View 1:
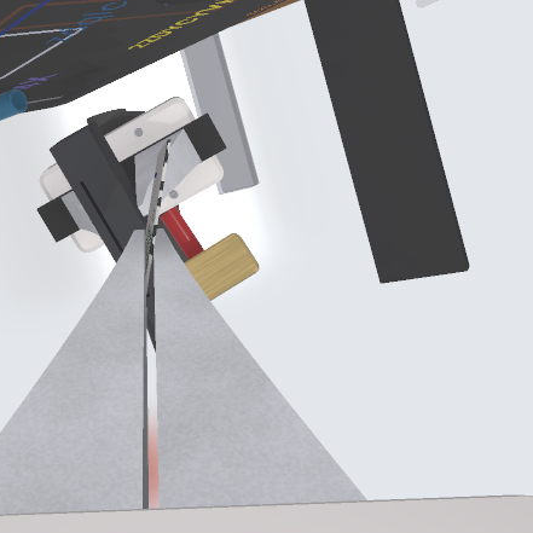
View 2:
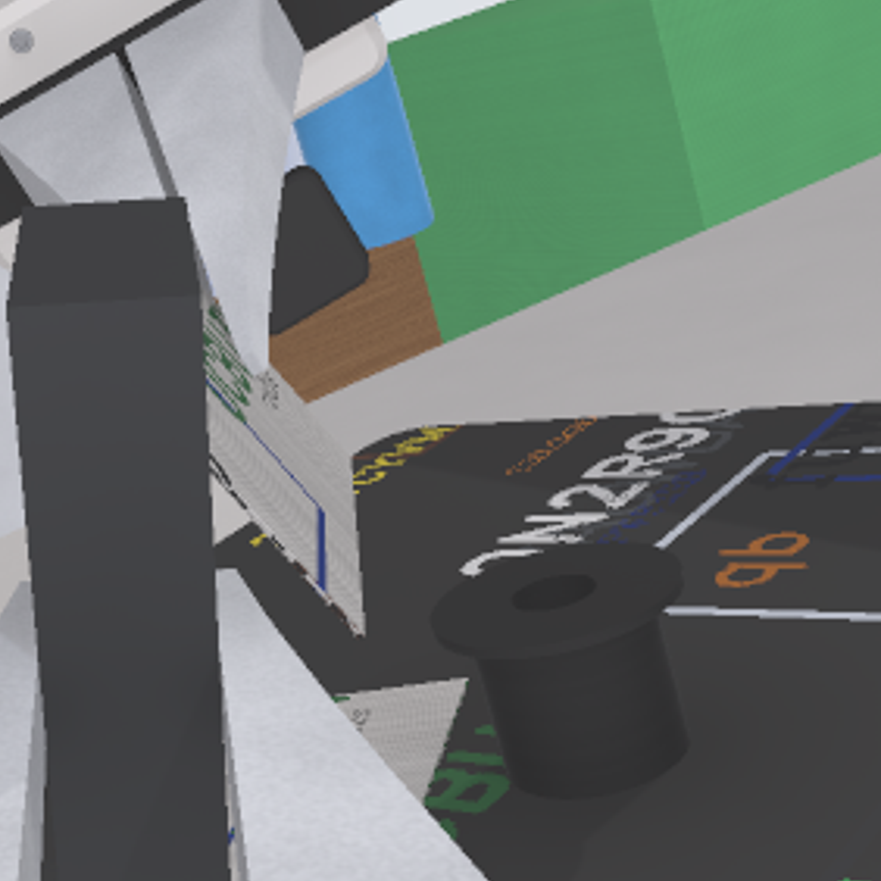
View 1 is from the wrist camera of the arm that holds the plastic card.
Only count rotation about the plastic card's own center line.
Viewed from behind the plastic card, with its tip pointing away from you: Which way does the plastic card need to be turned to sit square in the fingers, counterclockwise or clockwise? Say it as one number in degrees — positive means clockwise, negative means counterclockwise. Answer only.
-12

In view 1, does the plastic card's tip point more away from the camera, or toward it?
Away
